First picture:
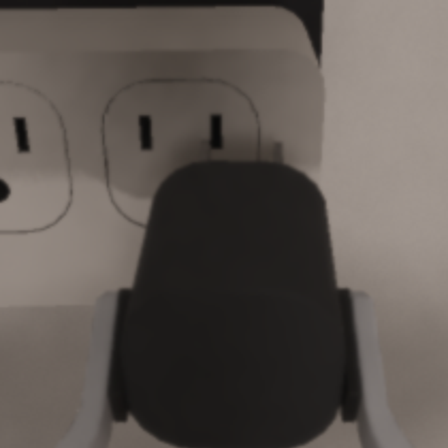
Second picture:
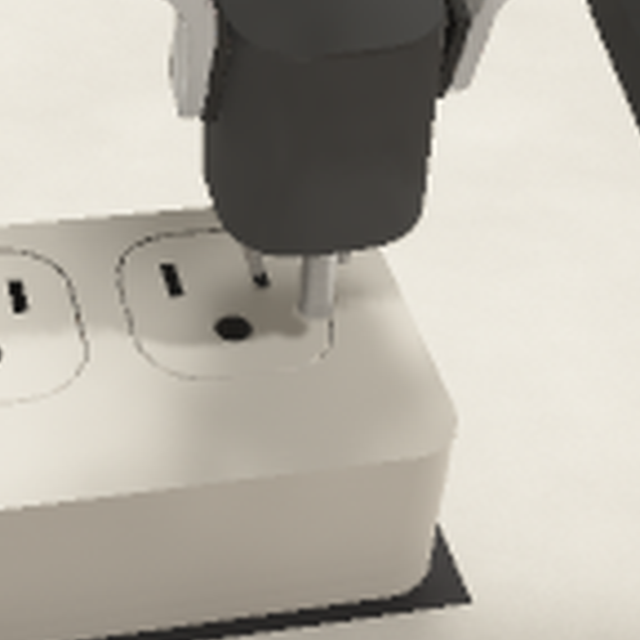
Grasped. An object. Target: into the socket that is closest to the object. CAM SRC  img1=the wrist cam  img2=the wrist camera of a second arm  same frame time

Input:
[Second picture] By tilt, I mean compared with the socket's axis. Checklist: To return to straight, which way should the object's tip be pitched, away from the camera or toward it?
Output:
The tip should be pitched 3° toward the camera.
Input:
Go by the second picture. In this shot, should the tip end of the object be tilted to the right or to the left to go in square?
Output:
It should be tilted to the left.
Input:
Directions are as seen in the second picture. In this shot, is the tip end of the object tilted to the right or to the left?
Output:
It's tilted to the right.
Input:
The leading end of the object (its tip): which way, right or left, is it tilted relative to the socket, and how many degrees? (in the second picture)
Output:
Right, 3°
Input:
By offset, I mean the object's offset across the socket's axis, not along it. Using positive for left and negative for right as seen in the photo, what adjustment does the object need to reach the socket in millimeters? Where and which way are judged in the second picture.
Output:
+10.9 mm
